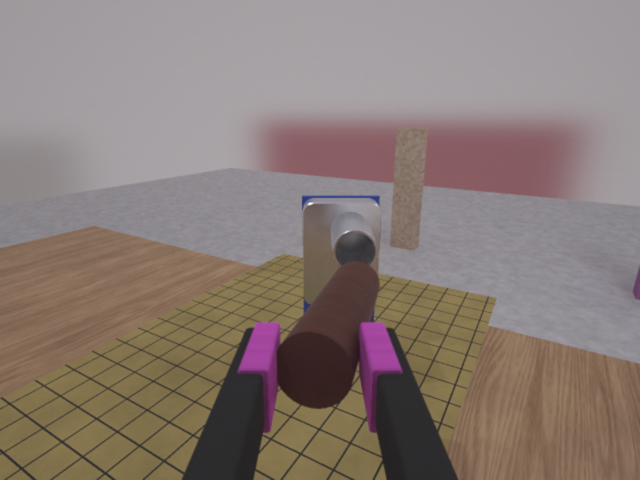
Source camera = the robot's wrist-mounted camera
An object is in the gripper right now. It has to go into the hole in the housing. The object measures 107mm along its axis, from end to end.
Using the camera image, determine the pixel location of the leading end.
(356, 284)
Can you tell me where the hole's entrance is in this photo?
(355, 252)
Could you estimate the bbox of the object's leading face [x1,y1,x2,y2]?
[333, 261, 379, 306]
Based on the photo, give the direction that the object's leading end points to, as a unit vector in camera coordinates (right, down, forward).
[0.23, -0.17, 0.96]
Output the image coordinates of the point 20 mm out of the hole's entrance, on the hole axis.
(357, 261)
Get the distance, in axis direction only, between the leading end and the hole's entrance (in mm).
59
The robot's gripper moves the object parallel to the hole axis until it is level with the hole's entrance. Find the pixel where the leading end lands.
(349, 251)
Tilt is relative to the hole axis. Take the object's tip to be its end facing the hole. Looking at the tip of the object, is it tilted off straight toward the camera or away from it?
Away
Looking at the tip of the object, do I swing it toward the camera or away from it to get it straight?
Toward
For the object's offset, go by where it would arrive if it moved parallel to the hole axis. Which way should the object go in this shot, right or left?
It should go right.
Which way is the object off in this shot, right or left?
It's off to the left.
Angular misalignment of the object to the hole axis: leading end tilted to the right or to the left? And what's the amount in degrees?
11° right
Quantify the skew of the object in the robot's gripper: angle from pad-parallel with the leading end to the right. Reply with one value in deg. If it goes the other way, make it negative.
13
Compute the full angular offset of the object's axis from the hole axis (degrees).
15
